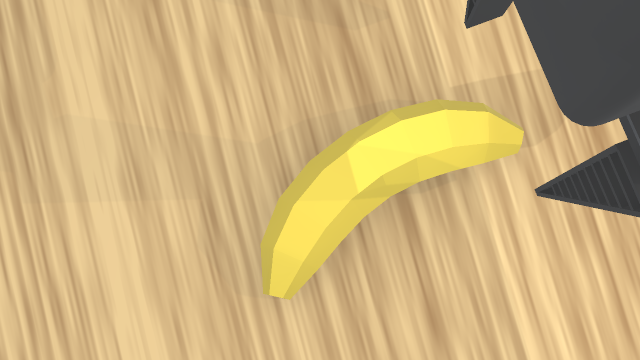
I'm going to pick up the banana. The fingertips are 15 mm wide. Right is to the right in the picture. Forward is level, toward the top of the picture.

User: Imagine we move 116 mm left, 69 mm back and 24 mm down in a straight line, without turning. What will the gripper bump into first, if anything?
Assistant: Nothing
